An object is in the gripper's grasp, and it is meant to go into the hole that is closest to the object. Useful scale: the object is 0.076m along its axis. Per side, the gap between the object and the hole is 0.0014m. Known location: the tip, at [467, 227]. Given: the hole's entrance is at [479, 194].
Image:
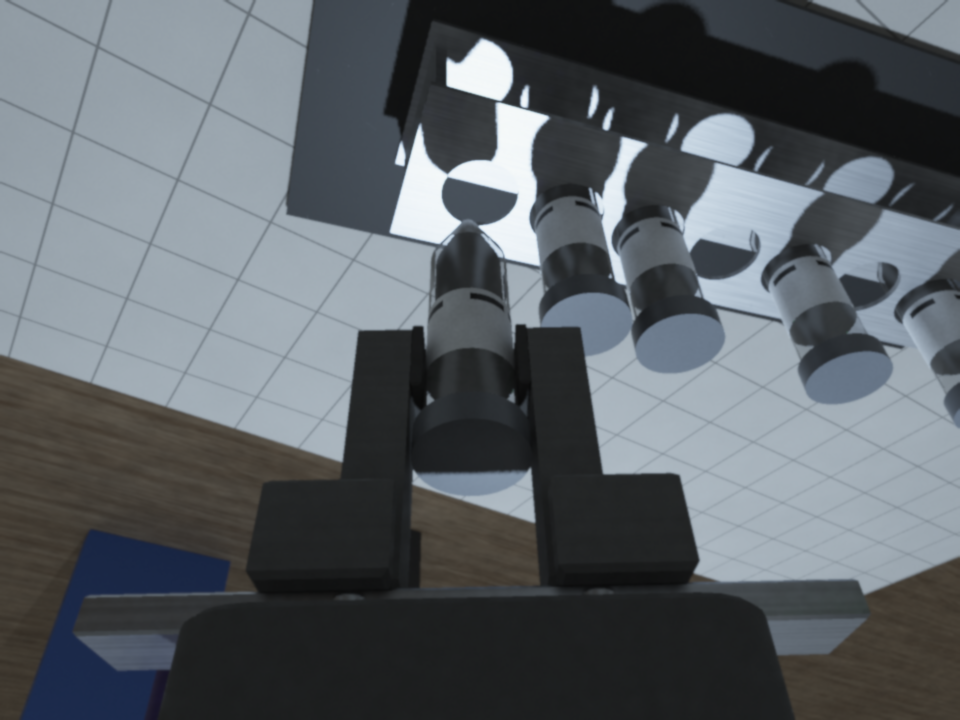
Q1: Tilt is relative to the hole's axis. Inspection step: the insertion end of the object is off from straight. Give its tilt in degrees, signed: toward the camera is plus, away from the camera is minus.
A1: -6°
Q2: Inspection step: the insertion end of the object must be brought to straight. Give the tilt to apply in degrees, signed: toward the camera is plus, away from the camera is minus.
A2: 6°
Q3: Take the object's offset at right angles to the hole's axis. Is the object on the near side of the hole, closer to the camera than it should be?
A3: No
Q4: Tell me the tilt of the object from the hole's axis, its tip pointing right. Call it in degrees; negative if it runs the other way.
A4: 0
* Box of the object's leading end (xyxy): [458, 219, 476, 234]
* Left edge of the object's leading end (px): [458, 227]
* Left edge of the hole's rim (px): [440, 196]
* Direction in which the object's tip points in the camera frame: [-0.02, -0.68, 0.73]
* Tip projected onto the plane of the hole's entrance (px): [466, 197]
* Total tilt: 6 degrees
